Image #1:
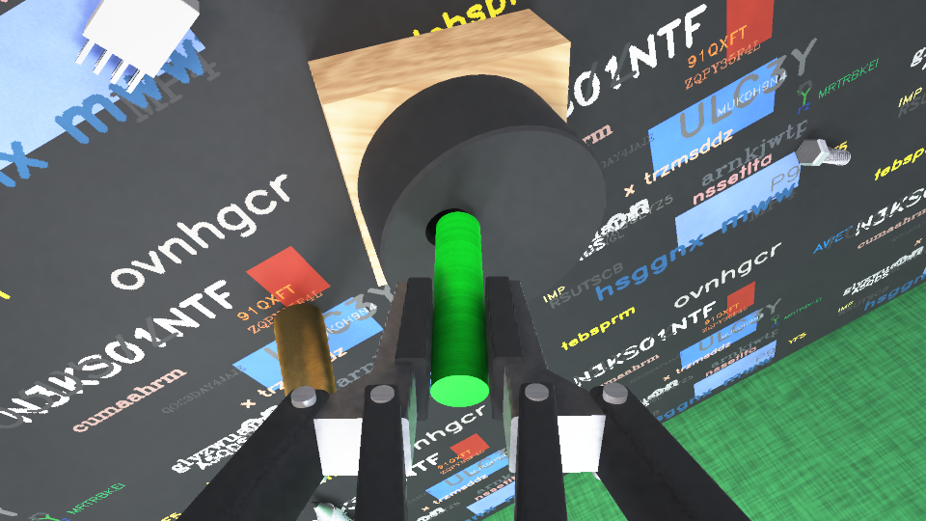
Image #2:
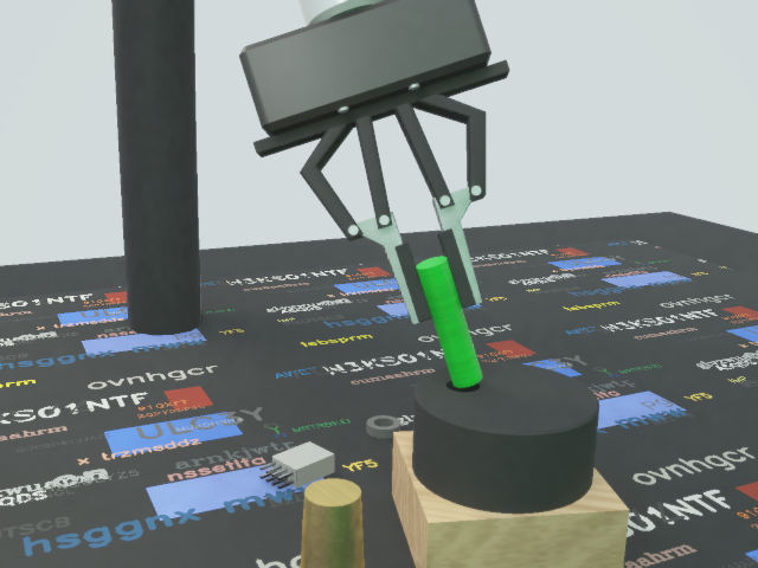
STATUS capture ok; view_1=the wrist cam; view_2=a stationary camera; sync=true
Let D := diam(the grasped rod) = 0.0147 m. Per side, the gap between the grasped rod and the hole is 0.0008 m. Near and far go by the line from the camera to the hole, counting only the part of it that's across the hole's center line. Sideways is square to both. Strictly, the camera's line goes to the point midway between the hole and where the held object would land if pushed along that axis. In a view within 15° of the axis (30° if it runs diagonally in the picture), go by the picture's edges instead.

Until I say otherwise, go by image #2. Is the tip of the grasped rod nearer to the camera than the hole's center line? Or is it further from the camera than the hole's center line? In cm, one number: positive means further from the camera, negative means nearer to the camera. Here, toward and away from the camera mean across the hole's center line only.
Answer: 0.14

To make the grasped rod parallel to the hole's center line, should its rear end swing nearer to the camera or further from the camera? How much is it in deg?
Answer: 4° further

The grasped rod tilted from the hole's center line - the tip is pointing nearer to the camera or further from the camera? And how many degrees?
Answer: 4° further
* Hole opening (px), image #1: (448, 228)
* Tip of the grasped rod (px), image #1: (458, 229)
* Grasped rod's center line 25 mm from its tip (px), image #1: (458, 284)
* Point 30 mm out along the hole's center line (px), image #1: (480, 290)
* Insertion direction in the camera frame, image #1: [-0.33, -0.65, 0.68]
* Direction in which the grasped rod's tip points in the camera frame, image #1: [-0.01, -0.70, 0.71]
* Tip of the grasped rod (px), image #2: (467, 380)
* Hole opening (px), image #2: (462, 385)
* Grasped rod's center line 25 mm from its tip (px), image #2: (453, 333)
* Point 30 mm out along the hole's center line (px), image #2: (465, 326)
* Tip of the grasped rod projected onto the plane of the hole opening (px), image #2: (467, 384)
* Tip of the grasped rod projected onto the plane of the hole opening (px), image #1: (455, 224)
